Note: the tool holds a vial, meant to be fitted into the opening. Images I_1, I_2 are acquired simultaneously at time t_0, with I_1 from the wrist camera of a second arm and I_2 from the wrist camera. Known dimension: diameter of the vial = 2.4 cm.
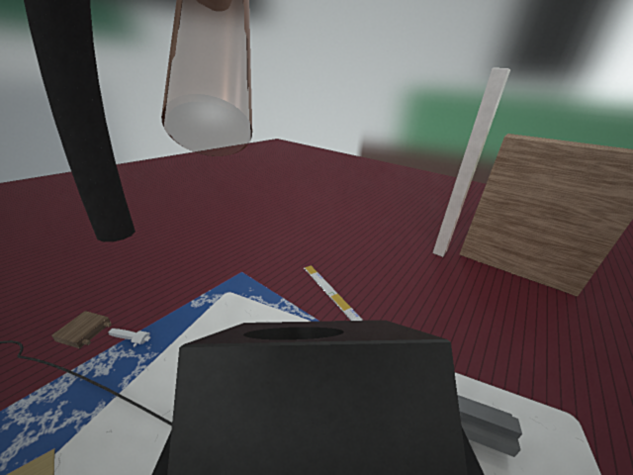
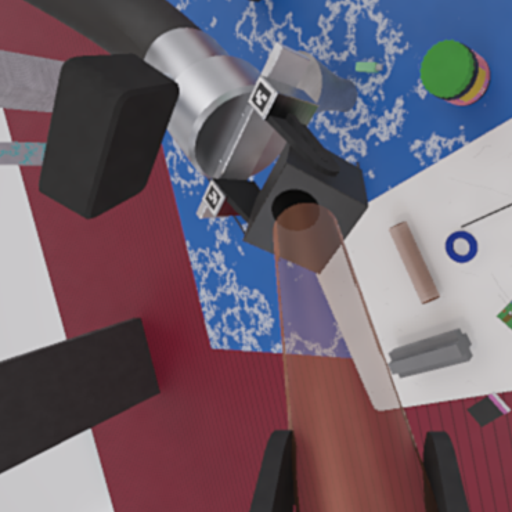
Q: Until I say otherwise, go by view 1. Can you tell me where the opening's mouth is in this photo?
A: (294, 332)

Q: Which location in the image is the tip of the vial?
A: (209, 132)

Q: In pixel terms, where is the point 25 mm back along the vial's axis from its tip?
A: (212, 69)

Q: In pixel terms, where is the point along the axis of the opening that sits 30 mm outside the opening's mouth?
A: (294, 218)

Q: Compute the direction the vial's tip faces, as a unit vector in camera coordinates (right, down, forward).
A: [0.10, 0.93, -0.35]

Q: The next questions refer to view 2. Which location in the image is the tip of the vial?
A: (306, 230)

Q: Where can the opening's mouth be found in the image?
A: (295, 210)

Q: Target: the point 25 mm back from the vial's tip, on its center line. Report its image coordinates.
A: (315, 272)

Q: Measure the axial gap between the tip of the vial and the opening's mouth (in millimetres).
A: 54.7

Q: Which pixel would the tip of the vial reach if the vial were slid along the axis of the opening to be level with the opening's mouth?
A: (311, 170)

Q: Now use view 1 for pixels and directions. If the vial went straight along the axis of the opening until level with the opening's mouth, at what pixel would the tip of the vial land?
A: (192, 336)

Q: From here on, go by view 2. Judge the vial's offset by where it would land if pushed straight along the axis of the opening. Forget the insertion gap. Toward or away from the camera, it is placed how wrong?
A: Too much toward the camera

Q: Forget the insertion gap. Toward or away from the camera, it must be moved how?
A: Away from the camera

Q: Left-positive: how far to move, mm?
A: 5.3 mm

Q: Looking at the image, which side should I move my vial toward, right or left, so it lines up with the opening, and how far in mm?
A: Left, 5.3 mm

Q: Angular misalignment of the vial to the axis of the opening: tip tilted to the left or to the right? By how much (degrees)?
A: 9 deg left

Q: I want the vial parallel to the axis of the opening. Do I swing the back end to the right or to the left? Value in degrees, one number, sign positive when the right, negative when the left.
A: -9
